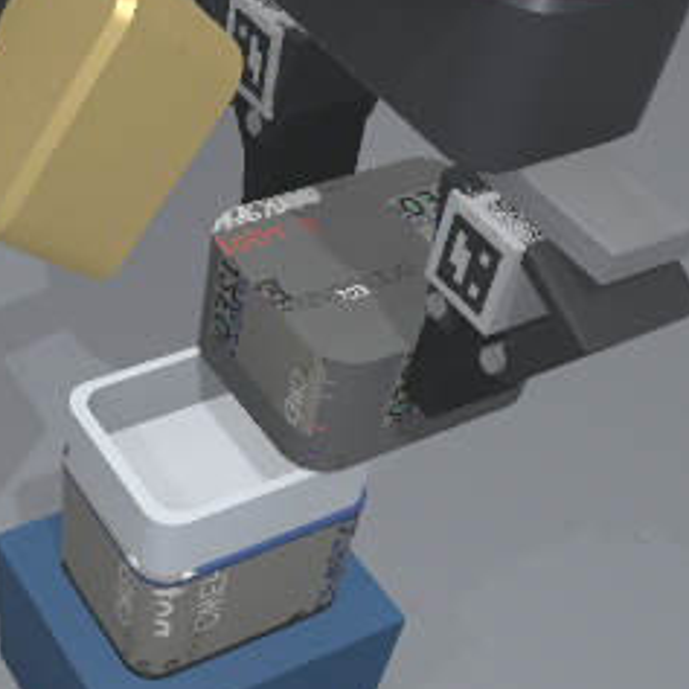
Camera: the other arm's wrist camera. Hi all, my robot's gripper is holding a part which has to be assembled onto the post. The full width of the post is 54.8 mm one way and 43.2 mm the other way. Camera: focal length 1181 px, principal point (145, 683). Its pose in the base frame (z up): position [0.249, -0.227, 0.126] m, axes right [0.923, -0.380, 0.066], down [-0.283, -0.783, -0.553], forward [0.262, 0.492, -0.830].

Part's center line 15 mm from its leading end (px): (375, 307)

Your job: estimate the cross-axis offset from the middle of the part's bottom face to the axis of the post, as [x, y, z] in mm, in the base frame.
[-34.6, -4.8, 0.0]
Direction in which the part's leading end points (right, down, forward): [-0.07, 0.55, 0.83]

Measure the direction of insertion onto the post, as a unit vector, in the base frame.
[0.00, 0.00, -1.00]
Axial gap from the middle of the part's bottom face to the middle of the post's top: 1.0 mm
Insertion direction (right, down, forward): [-0.07, 0.55, 0.83]
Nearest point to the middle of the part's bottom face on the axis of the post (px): (224, 415)

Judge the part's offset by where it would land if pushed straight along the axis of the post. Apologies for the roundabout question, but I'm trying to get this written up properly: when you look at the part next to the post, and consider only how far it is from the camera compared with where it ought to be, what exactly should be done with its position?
Move it closer to the camera
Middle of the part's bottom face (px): (359, 364)
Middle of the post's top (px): (223, 418)
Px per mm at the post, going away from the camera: 3.4
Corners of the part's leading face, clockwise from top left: (181, 333), (406, 261), (540, 395), (305, 485)
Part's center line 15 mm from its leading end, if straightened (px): (375, 307)

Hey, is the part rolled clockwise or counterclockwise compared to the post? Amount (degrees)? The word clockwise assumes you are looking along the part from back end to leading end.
0°
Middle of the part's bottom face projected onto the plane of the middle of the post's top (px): (358, 367)

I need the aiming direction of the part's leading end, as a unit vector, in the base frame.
[0.00, 0.00, -1.00]
